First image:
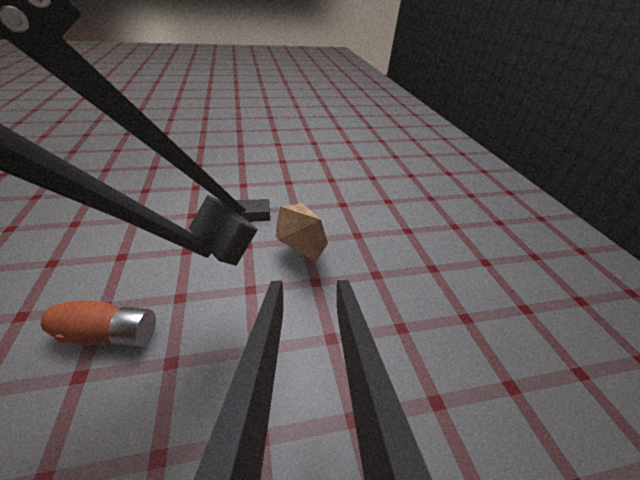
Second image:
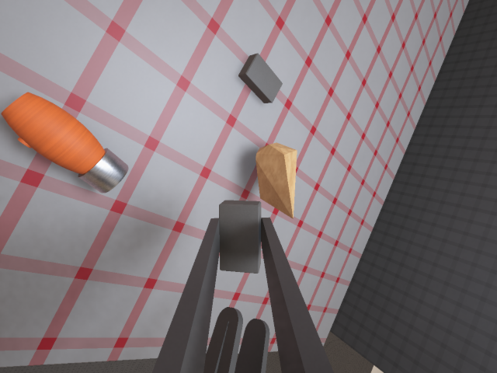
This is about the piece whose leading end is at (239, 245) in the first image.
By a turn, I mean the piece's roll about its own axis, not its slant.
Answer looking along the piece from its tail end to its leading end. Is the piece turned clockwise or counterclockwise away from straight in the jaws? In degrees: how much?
11° clockwise

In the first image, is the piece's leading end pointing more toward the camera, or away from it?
toward

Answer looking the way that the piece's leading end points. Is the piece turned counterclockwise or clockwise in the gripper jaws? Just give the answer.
clockwise
